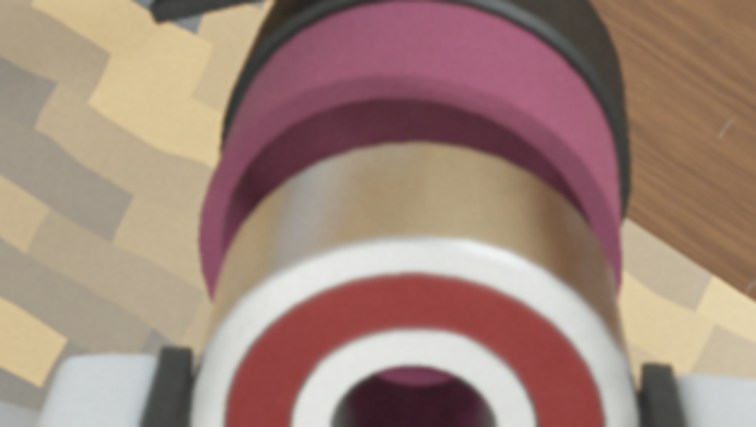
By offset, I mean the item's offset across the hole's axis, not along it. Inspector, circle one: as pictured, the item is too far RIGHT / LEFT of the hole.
Right
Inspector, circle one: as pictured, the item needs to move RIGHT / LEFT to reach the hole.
Left
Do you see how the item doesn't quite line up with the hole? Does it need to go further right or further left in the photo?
It needs to go further left.
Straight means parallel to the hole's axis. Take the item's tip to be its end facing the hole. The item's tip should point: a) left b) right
b
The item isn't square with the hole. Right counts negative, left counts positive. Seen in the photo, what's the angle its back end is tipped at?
-4°
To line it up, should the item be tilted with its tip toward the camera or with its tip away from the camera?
Tilt it 3° with its tip toward the camera.
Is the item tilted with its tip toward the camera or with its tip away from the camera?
It's tilted 3° with its tip away from the camera.
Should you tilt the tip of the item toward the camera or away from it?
toward
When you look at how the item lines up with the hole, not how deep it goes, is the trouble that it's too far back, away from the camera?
No
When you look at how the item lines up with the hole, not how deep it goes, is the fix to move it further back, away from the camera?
Yes
